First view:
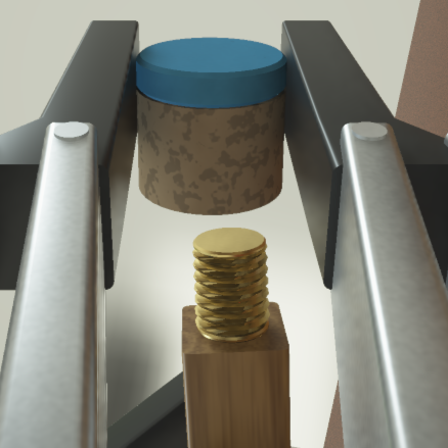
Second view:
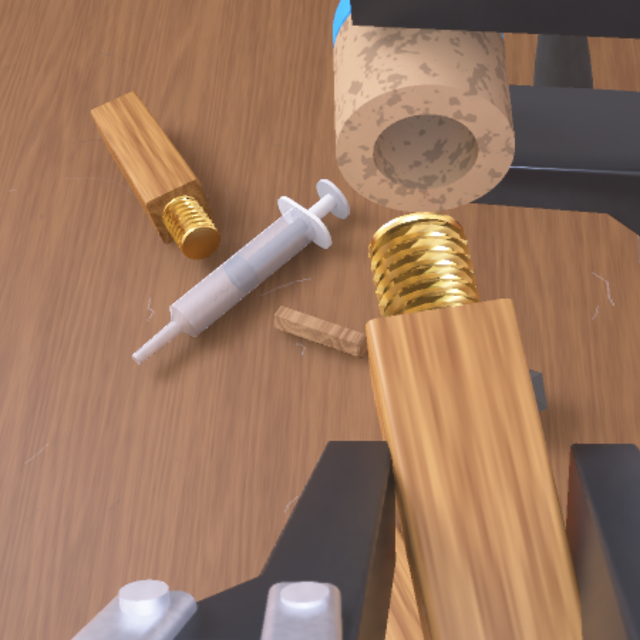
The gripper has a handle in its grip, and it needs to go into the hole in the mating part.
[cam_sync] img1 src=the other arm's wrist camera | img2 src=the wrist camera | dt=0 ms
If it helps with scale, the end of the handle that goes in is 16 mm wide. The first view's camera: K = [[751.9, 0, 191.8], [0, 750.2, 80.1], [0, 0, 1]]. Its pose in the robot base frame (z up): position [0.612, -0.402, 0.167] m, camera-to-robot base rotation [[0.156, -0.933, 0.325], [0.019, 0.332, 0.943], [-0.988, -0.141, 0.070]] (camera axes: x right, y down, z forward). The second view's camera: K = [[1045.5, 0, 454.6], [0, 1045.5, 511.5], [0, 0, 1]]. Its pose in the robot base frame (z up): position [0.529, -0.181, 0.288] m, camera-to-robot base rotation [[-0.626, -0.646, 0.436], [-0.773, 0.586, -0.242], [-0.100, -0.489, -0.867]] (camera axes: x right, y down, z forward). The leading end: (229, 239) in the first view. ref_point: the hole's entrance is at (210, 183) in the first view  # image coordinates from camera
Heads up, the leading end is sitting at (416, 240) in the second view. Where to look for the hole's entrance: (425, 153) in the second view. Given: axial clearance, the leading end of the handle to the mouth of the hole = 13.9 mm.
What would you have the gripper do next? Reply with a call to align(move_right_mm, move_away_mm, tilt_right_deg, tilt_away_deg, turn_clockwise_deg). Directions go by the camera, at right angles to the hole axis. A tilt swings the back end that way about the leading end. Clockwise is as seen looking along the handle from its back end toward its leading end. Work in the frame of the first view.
align(-4.0, -2.5, -3, 7, 0)
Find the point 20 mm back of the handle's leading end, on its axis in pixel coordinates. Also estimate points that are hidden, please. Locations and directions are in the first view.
(232, 328)
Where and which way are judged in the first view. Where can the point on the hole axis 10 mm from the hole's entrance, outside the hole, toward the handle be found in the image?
(210, 227)
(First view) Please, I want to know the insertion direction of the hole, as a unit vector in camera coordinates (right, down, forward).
[0.00, -0.96, -0.28]
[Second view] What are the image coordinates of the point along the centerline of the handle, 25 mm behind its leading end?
(446, 378)
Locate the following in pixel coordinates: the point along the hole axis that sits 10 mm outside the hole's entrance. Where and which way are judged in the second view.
(429, 203)
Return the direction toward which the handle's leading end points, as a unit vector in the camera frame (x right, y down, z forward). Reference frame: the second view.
[-0.19, -0.92, 0.34]
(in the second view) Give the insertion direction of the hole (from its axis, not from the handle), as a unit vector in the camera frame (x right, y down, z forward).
[-0.06, -0.92, 0.39]
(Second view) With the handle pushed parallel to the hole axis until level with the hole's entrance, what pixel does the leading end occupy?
(411, 171)
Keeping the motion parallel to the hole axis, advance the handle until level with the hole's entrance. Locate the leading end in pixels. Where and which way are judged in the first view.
(230, 178)
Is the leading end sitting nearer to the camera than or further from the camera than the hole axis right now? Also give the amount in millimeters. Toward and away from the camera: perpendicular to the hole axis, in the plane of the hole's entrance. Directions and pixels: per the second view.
4.1 mm further
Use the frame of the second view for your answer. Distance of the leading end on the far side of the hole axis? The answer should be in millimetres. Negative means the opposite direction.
4.1
